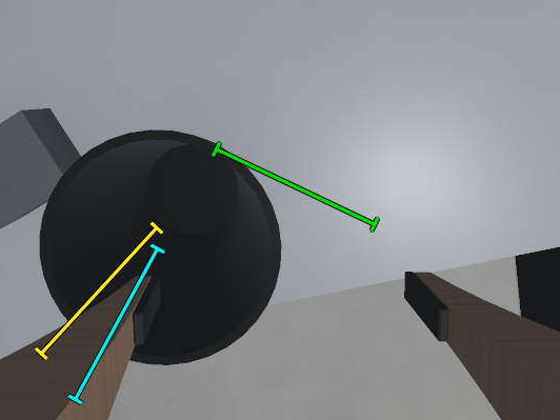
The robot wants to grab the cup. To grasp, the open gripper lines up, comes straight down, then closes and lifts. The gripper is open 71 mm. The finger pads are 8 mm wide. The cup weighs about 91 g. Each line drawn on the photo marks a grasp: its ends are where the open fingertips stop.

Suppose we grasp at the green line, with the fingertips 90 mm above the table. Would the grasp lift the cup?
No
